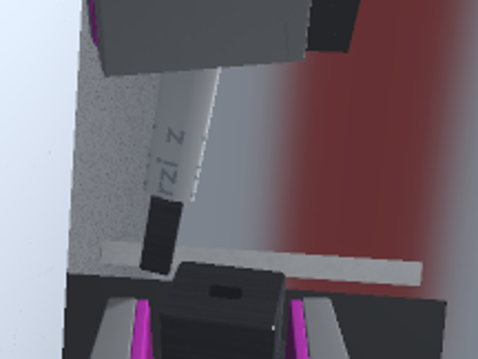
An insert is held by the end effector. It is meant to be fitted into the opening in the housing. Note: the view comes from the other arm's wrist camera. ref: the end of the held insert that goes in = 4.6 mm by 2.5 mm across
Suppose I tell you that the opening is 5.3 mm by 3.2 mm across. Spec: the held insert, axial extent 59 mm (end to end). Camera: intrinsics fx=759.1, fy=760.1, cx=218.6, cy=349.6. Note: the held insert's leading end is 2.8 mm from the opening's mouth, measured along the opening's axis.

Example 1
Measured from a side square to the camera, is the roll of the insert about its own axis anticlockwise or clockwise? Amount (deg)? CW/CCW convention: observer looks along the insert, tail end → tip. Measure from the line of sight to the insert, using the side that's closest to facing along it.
Hard to tell from this view: somewhere between 26° clockwise and 4° anticlockwise. A closer look or another angle would help.
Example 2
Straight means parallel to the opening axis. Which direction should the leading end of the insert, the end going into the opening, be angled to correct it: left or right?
right
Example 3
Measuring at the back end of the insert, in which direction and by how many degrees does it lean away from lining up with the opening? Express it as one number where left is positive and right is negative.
-11°
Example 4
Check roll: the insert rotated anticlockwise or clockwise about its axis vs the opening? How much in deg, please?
Hard to tell from this view: somewhere between 23° clockwise and 7° anticlockwise. A closer look or another angle would help.
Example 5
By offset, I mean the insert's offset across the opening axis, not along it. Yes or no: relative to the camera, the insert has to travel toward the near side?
Yes
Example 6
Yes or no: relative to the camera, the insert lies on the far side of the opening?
Yes
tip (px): [155, 268]
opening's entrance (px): [224, 292]
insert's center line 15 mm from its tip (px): [171, 178]
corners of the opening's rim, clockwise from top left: [209, 284], [243, 288], [240, 300], [205, 296]
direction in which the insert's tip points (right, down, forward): [-0.20, 0.77, 0.60]
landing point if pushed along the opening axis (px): [155, 283]
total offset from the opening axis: 11 mm
